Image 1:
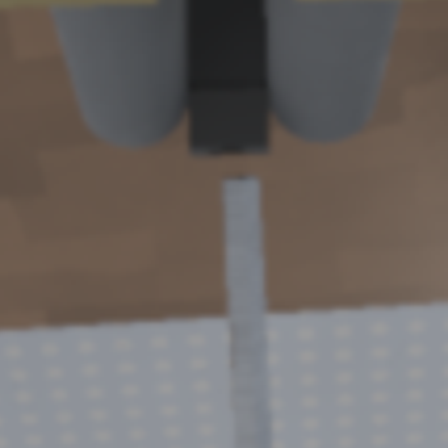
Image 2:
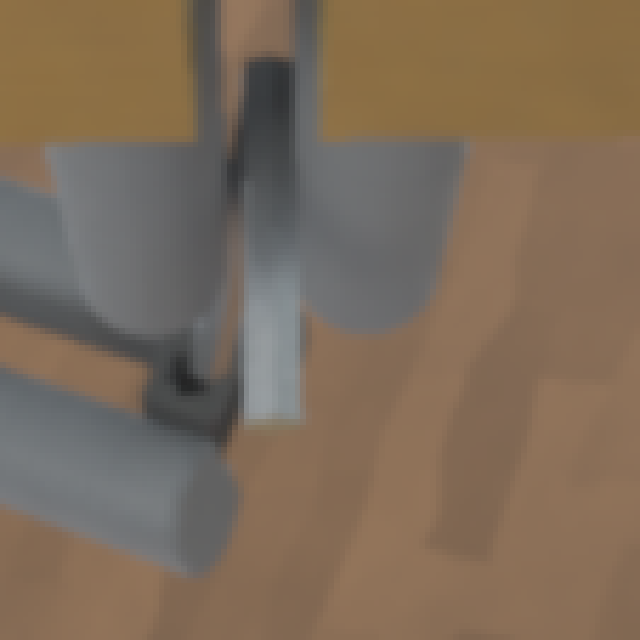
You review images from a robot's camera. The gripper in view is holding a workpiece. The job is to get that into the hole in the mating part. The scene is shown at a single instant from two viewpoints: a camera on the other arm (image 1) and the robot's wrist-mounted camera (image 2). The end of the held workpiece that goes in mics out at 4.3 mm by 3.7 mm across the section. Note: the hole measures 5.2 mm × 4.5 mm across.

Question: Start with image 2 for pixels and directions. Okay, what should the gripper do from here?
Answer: Swing the workpiece's back end 5 degrees left, pivoting on its tip. Twist it 23 degrees clockwise, as seen from its back end. Shift the workpiece 2.0 mm left. Then push it straight in.
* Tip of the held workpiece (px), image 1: (239, 176)
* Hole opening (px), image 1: (229, 151)
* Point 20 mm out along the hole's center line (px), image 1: (234, 344)
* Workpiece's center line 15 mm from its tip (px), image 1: (247, 318)
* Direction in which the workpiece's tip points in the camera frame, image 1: [-0.05, -0.99, 0.12]
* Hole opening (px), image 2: (190, 373)
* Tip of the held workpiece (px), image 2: (208, 363)
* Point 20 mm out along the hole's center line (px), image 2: (183, 314)
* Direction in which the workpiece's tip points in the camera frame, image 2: [-0.08, 0.39, 0.92]
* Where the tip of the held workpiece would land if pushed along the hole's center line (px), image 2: (209, 370)
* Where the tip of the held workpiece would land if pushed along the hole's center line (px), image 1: (239, 153)

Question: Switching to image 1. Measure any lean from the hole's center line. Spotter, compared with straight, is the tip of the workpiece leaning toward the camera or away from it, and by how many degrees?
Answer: Toward the camera, 5°

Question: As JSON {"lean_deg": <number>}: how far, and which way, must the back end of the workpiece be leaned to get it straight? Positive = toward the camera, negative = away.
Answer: {"lean_deg": 5}
